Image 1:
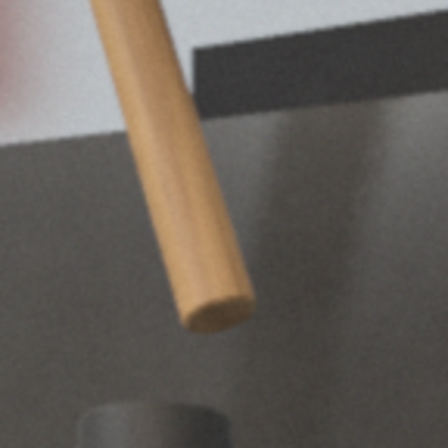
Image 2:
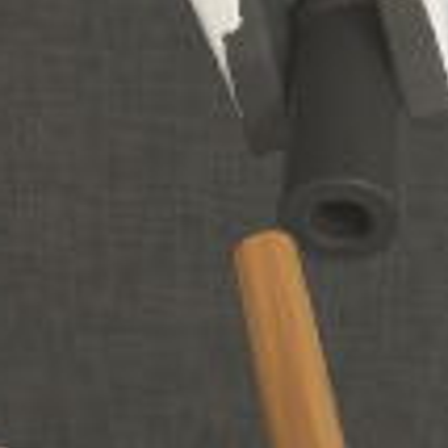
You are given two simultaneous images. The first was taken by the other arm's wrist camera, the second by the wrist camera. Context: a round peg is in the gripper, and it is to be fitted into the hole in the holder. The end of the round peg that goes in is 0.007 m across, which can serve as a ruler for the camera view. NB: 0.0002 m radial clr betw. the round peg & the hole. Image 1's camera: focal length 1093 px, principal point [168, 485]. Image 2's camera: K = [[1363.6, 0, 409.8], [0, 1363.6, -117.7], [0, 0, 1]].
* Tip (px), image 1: [220, 317]
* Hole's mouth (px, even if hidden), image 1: [154, 421]
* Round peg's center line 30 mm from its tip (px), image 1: [140, 53]
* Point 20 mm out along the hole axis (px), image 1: [155, 230]
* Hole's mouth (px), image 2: [340, 223]
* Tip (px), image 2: [264, 250]
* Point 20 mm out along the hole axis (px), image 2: [330, 371]
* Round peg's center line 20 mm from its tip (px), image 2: [298, 406]
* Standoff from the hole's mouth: 8.0 mm
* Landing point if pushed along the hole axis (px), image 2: [271, 195]
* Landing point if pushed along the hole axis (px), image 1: [221, 400]
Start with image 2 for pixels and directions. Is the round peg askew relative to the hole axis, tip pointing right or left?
Left
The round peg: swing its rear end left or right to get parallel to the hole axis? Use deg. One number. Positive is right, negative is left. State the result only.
-15.2
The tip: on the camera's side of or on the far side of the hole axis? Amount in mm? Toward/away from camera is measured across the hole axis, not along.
Camera's side, 3.9 mm
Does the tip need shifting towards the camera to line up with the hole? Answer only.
No
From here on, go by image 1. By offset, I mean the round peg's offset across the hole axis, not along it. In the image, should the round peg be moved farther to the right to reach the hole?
No
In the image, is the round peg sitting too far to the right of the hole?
Yes
